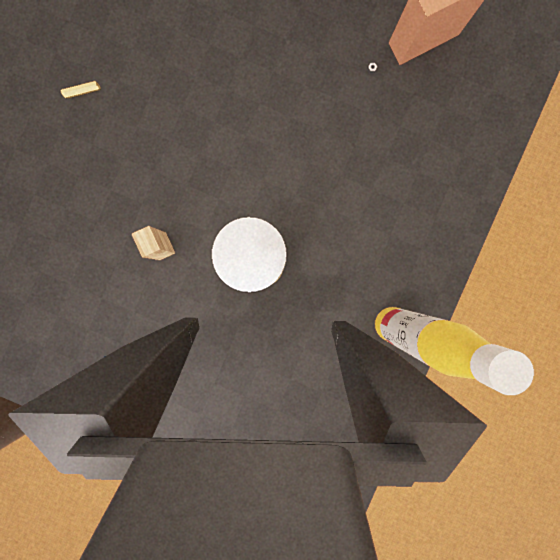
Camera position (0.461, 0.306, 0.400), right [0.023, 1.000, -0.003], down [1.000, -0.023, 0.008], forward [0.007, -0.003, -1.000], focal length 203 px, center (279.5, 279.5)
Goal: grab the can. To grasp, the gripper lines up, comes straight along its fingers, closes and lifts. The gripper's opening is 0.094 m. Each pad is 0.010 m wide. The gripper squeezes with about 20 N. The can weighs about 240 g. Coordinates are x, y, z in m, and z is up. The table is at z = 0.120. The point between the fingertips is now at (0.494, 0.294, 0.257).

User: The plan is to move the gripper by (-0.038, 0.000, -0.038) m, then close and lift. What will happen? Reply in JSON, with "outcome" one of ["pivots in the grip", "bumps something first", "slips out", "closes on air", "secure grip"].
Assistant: {"outcome": "secure grip"}

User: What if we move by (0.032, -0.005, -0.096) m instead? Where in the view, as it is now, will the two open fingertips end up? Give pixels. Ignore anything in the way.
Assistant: (228, 332) and (307, 334)

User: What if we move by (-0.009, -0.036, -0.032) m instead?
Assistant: (171, 306) and (280, 308)

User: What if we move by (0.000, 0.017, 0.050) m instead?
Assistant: (192, 346) and (395, 350)

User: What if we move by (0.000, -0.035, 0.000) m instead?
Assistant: (148, 324) and (281, 327)
